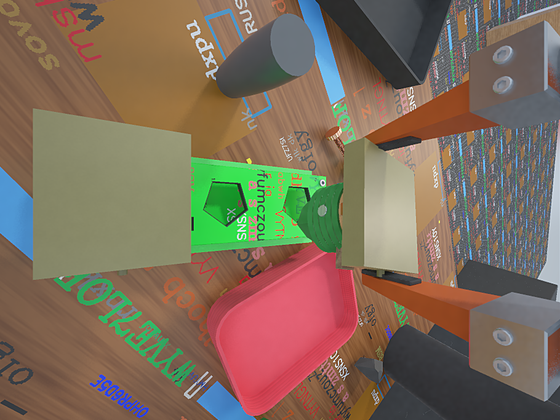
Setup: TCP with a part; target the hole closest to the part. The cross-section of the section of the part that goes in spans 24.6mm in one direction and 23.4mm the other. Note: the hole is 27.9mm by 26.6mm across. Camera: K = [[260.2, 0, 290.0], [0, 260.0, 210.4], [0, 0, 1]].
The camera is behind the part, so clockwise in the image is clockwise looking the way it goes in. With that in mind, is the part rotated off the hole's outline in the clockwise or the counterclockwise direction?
It's rotated off in the clockwise direction.

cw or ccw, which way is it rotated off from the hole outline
cw

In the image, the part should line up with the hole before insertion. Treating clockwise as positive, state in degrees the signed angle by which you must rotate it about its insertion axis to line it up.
-12°

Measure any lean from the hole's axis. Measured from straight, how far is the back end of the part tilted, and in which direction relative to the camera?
7°, away from the camera

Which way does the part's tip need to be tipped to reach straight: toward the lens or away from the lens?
Away from the lens, by 7°.

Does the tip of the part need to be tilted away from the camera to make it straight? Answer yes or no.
yes

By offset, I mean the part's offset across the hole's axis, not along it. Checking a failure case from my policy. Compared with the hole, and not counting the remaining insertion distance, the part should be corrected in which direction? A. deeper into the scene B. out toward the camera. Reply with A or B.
A

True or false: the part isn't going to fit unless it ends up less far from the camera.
False

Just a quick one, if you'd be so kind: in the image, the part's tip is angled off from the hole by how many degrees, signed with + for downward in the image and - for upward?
+8°

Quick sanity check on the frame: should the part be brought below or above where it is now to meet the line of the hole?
Above

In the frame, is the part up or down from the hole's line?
It's down from the line in the frame.
